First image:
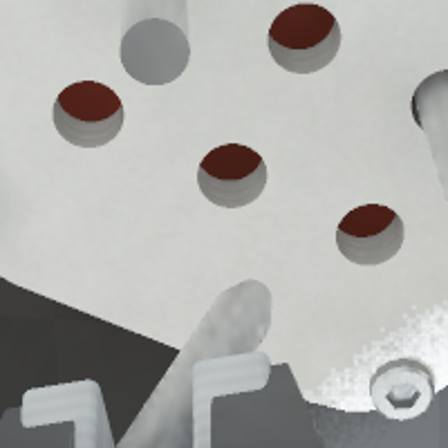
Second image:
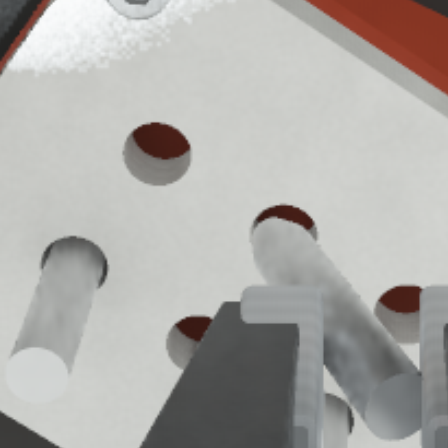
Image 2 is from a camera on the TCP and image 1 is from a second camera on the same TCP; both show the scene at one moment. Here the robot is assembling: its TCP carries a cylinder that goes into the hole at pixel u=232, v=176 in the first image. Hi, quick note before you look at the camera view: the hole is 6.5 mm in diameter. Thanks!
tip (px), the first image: (253, 295)
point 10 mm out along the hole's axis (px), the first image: (236, 224)
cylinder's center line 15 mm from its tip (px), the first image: (194, 388)
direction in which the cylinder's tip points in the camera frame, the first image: [0.37, -0.58, 0.73]
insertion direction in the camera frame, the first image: [0.00, -0.55, 0.83]
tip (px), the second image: (270, 235)
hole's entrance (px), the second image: (283, 235)
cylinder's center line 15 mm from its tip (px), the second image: (331, 315)
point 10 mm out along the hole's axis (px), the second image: (278, 287)
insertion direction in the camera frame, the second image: [0.02, -0.28, 0.96]
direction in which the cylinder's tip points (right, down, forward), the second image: [-0.36, -0.26, 0.90]
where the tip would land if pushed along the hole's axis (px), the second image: (277, 176)
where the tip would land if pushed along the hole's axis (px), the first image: (248, 234)
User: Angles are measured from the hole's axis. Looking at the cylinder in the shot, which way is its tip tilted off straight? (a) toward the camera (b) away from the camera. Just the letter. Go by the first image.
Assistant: a
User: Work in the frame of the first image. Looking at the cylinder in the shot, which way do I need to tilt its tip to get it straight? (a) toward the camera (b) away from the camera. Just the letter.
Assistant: b
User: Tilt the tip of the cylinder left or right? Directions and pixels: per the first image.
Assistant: Left
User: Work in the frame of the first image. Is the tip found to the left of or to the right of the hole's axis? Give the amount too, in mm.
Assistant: 1.0 mm right
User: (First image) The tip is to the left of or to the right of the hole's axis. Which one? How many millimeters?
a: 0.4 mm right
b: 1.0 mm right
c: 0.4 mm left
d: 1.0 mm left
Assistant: b
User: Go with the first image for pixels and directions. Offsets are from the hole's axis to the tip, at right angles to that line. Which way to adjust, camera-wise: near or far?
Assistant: Near.
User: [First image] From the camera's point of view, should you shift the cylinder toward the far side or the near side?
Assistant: The near side
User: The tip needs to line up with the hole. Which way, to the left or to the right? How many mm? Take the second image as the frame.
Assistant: 1.2 mm right
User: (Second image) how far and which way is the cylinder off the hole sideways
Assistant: 1.2 mm left
